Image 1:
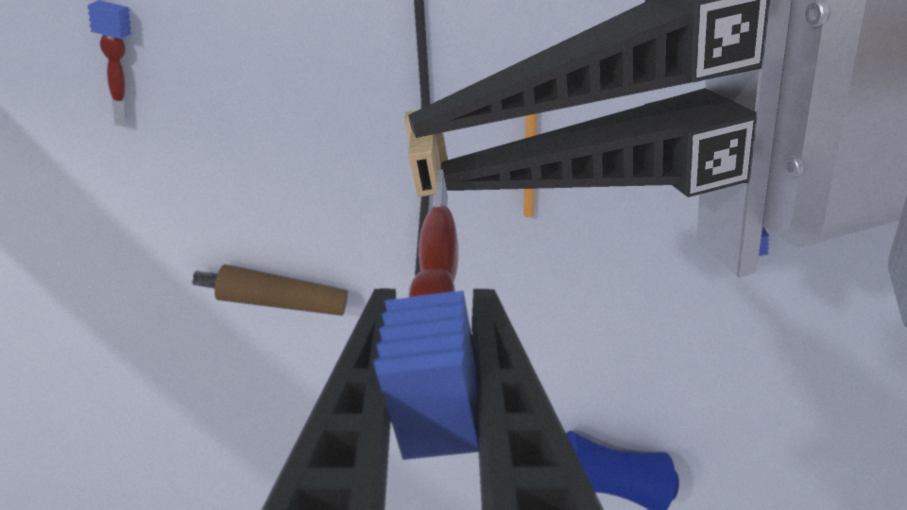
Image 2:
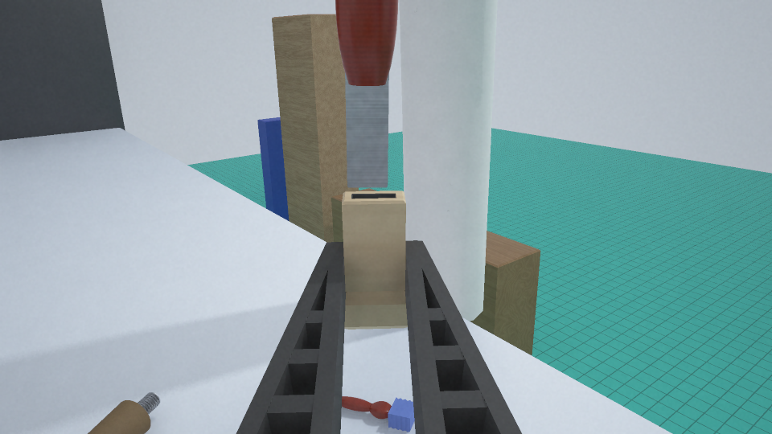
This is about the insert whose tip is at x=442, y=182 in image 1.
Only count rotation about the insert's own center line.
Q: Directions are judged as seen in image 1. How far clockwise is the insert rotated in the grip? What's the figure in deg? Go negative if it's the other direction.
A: -10

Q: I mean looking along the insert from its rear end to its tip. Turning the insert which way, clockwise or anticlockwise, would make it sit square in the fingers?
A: clockwise
